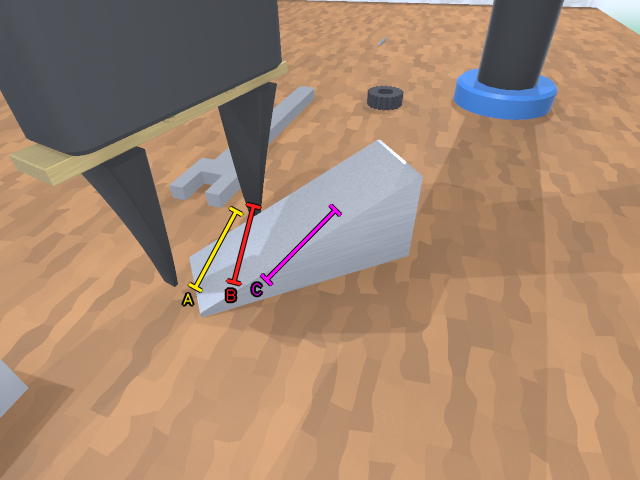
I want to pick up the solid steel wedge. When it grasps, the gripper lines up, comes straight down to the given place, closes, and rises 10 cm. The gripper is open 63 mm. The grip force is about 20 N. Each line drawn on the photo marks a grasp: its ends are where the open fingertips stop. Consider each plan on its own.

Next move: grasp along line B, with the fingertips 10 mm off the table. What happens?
A finger hits the solid steel wedge on the way in.

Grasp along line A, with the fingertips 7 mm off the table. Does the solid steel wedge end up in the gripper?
No
